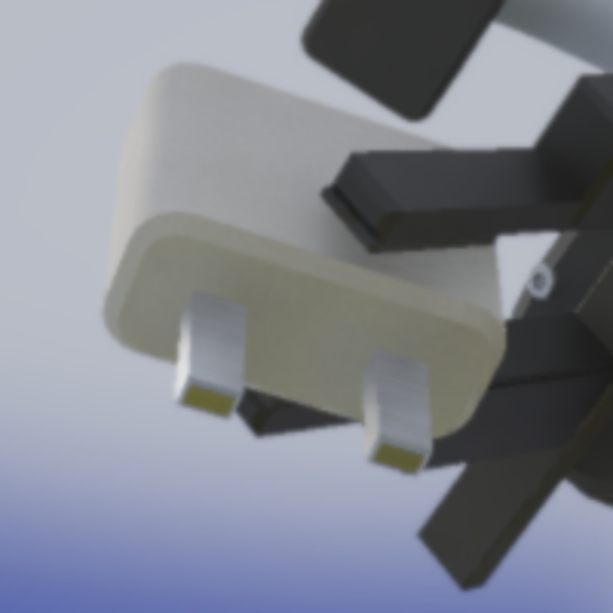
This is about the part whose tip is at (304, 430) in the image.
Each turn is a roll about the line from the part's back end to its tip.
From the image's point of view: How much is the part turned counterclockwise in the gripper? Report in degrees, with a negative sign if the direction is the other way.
+7
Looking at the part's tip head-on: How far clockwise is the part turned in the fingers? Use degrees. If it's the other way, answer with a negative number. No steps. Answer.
-7
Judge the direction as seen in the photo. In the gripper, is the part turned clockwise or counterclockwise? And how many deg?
Counterclockwise, 7°
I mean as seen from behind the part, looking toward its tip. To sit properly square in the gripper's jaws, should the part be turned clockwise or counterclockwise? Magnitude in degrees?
Counterclockwise, 7°
